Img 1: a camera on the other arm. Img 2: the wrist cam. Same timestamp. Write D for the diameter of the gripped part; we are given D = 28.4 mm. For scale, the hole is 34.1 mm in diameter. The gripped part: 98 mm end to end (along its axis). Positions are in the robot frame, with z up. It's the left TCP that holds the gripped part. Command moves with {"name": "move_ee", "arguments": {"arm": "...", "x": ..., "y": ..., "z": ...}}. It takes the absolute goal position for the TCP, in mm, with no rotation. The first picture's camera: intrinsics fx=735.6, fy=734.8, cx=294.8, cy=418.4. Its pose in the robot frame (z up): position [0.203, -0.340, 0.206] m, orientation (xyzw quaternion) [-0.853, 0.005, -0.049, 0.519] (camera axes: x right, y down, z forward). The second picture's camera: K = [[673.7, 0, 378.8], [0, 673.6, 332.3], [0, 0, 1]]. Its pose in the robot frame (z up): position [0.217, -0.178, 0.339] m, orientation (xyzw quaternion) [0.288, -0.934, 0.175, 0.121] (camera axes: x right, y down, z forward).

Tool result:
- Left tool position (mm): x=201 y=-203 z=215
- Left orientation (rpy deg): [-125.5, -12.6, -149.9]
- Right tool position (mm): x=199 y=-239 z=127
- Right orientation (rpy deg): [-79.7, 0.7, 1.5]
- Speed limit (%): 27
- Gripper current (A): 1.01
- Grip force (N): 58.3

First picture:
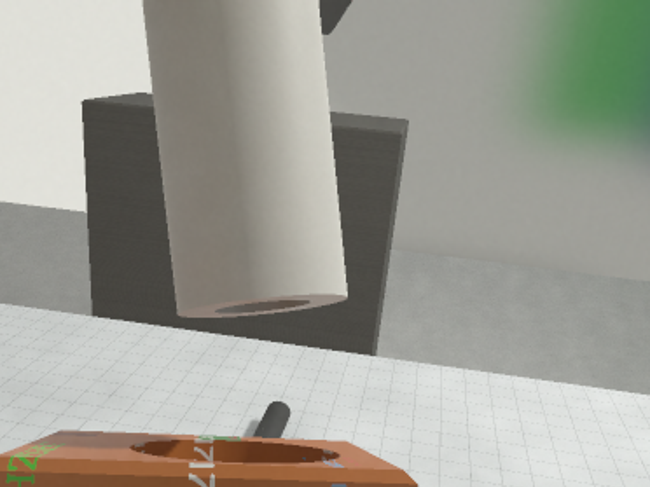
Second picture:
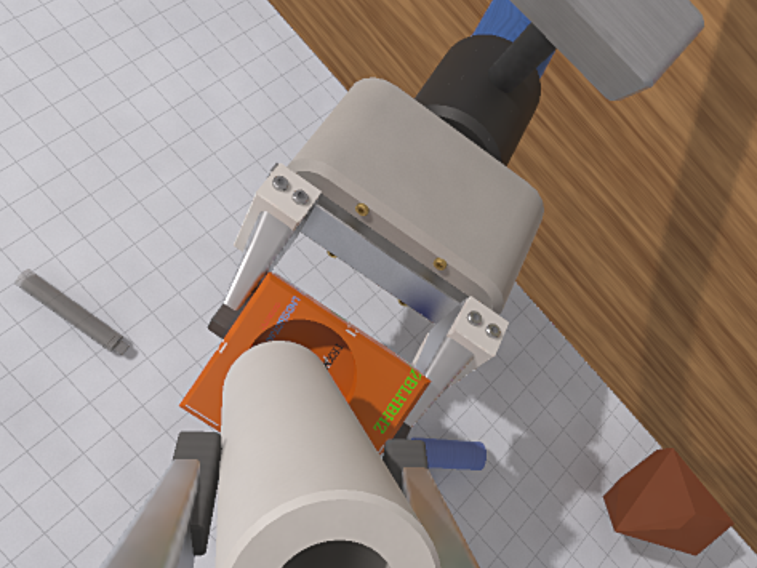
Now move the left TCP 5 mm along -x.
{"name": "move_ee", "arguments": {"arm": "left", "x": 196, "y": -203, "z": 215}}
